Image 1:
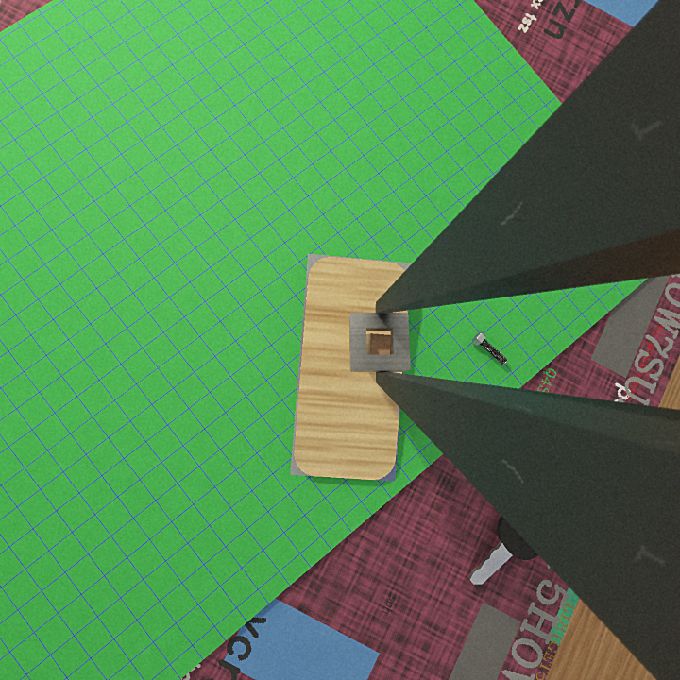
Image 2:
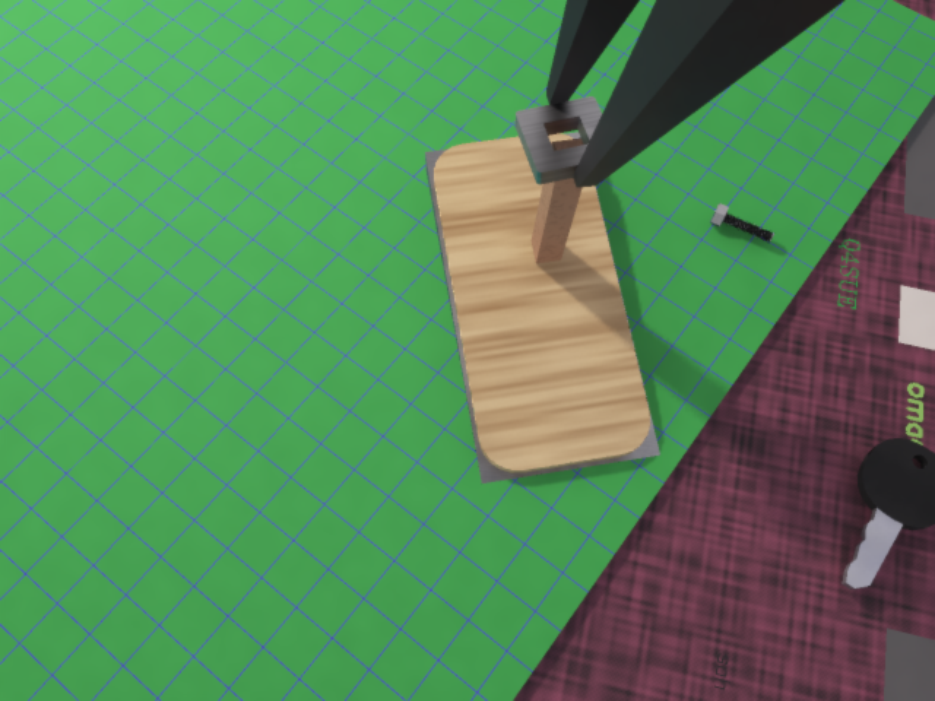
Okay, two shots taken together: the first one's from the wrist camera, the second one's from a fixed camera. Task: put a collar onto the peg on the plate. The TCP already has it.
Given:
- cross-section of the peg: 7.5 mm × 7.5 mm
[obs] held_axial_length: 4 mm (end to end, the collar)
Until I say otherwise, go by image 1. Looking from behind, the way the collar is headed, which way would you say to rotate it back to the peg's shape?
Clockwise.
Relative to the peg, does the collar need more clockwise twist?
Yes.
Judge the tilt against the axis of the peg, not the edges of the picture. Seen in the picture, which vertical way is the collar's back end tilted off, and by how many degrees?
Up, 10°
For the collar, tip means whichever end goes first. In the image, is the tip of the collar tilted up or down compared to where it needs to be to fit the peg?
down
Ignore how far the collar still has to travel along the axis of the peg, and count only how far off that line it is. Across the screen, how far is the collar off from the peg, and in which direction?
1.3 mm to the left
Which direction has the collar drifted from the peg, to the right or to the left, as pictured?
It has drifted to the left.
